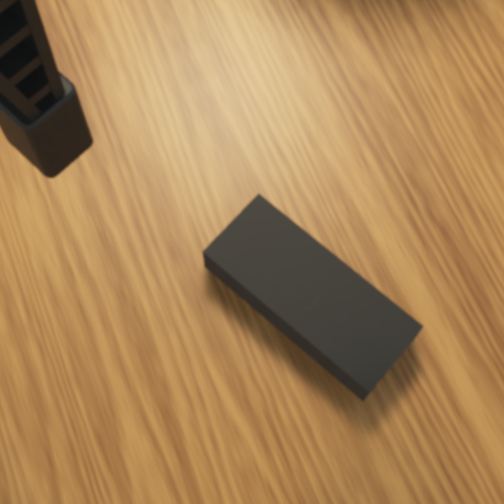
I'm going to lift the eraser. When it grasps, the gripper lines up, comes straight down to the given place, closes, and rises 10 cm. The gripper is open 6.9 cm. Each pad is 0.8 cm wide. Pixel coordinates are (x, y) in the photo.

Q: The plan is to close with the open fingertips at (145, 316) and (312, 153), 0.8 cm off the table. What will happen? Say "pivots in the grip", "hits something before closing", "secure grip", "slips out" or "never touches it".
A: secure grip
